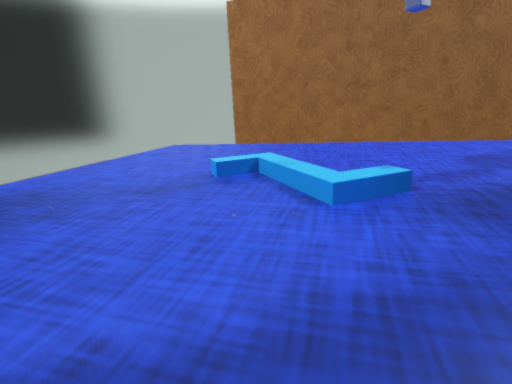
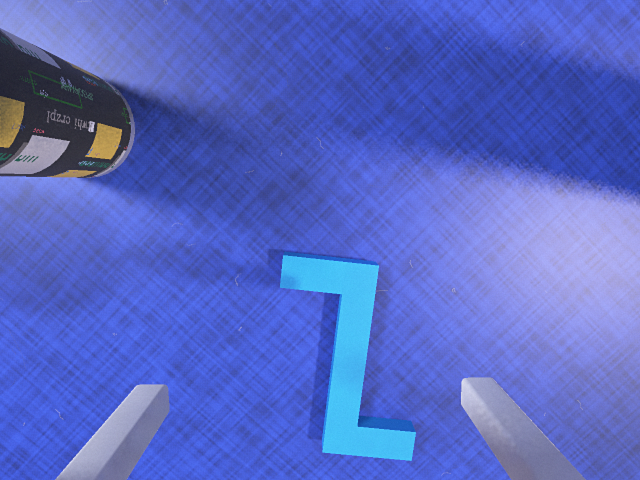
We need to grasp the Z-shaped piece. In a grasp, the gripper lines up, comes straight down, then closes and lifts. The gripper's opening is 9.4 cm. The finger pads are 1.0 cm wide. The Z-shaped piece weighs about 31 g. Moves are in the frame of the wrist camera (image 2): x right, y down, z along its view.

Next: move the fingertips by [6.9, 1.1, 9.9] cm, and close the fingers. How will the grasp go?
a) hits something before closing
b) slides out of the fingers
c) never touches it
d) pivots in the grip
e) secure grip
a

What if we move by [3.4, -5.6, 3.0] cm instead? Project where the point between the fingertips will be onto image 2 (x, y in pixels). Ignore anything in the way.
[402, 224]

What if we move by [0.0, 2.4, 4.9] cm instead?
[316, 407]

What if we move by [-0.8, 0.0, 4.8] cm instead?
[299, 353]

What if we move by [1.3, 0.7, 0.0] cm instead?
[355, 416]

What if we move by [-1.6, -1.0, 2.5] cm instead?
[275, 343]

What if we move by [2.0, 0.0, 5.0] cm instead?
[361, 352]

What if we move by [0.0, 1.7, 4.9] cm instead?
[316, 392]

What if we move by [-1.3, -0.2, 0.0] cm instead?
[274, 388]
